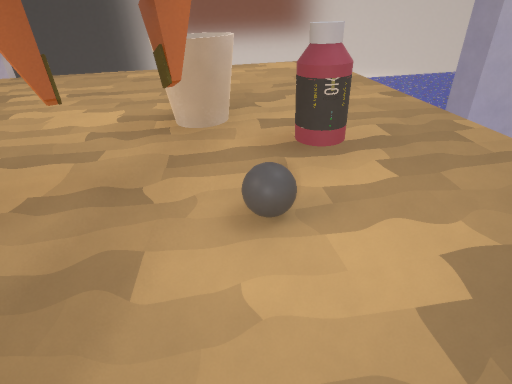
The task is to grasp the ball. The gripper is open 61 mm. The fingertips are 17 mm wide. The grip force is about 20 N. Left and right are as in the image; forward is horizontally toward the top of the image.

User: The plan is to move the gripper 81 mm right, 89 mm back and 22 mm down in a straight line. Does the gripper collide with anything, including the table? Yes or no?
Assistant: No
